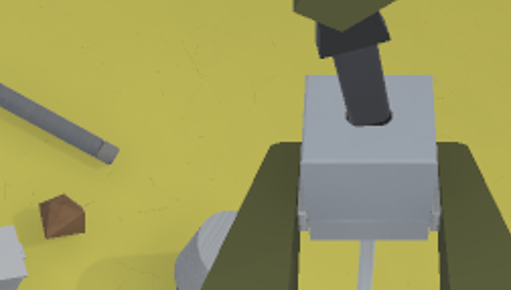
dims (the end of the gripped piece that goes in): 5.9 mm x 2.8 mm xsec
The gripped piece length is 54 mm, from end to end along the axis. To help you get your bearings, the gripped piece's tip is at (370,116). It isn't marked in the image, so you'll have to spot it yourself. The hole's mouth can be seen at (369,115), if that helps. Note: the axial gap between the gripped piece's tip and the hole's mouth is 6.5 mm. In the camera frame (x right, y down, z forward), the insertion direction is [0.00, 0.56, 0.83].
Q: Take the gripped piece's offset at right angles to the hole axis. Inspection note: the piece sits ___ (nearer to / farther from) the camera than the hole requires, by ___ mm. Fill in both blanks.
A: Nearer to, 5.4 mm

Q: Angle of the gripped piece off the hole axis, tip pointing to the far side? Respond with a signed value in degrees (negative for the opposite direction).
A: 0.2

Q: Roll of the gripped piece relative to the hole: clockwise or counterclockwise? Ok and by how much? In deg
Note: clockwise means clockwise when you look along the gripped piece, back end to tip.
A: Counterclockwise, 12.8°

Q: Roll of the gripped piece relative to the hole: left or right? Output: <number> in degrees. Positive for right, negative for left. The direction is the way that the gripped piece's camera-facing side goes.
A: 12.8

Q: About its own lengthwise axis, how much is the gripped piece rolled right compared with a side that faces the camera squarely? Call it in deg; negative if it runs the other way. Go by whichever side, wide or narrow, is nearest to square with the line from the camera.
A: 2.8

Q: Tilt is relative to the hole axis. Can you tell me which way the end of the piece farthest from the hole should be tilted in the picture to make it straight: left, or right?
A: Right

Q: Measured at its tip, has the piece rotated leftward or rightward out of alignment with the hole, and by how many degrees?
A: Rightward, 7.9°

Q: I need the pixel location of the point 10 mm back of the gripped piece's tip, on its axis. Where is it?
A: (359,69)

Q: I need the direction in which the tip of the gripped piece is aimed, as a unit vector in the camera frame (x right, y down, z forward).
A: [0.14, 0.55, 0.82]

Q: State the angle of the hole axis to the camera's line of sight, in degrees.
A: 38.0°

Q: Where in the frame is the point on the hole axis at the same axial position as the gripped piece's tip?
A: (369,86)

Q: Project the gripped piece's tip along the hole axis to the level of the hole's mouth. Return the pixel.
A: (370,144)

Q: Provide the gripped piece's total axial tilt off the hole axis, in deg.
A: 7.9°
